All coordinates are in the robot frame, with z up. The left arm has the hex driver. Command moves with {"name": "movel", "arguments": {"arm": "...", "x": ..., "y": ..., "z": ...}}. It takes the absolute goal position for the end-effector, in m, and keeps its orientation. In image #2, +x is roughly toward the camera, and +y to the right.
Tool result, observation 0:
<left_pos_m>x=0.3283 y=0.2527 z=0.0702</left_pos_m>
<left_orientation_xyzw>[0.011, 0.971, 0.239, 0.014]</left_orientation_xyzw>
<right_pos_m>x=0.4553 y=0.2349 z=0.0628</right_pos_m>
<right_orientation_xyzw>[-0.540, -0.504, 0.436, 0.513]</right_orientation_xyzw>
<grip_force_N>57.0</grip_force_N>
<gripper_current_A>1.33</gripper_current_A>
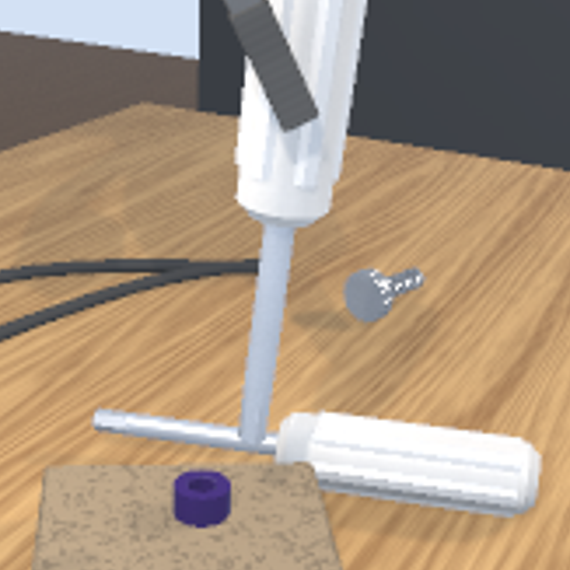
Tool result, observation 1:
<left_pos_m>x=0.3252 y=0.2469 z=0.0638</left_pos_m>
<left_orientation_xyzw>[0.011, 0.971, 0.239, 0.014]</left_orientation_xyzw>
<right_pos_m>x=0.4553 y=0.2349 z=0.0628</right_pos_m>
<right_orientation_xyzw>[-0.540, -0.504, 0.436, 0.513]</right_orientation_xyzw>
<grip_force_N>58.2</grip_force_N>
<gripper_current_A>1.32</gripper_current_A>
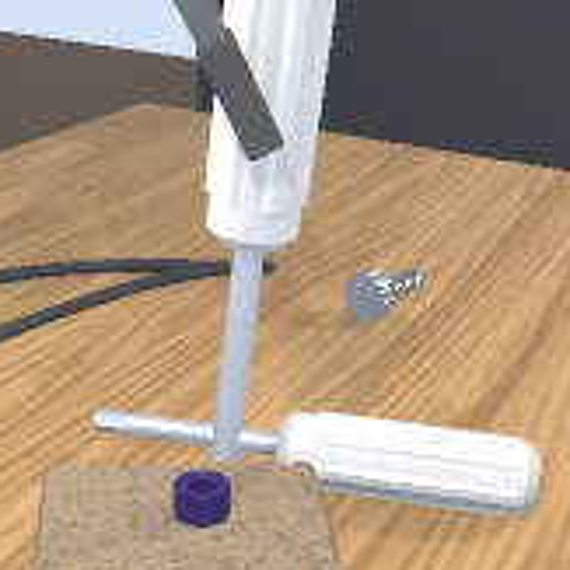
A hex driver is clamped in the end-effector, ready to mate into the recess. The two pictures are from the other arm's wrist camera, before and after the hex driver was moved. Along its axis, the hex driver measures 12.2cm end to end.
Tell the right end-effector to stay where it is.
{"name": "movel", "arguments": {"arm": "right", "x": 0.4553, "y": 0.2349, "z": 0.0628}}
